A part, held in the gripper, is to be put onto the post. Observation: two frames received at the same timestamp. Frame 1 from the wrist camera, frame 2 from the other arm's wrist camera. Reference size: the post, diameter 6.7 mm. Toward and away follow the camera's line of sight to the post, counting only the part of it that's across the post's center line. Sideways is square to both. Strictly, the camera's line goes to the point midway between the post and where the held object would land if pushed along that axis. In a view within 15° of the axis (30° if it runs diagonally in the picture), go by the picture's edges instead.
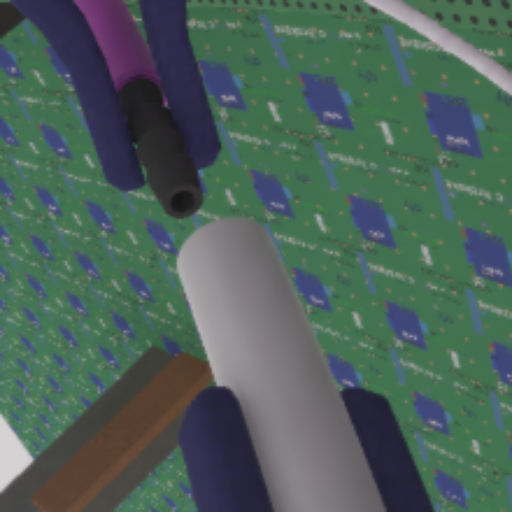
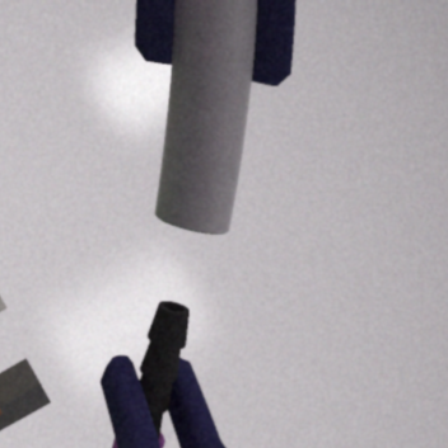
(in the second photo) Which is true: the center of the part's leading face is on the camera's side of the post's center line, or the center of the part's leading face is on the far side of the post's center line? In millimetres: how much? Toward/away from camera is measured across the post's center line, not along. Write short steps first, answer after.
The second photo: leading end at (191, 223), post at (174, 307)
The first photo: leading end at (224, 255), post at (183, 201)
Let g be the gap along the axis, d the offset away from the second photo's camera, and s the offset to the right in the second photo
s ≈ 0.1 mm
In the second photo it looks 12.3 mm out along the axis: 0.94 g + 0.35 d = 12.3
In the first photo it looks 2.0 mm across the axis (right is positive): -0.59 d - 0.8 s = 2.0
Solving: g = 14.4 mm, d = -3.5 mm
Answer: Camera's side, 3.5 mm
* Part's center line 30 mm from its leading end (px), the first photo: (306, 472)
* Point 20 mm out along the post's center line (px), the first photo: (227, 314)
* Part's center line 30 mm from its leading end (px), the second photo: (215, 11)
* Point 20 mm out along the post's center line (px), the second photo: (197, 181)
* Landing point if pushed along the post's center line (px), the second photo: (173, 315)
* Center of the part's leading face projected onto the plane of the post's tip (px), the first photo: (191, 177)
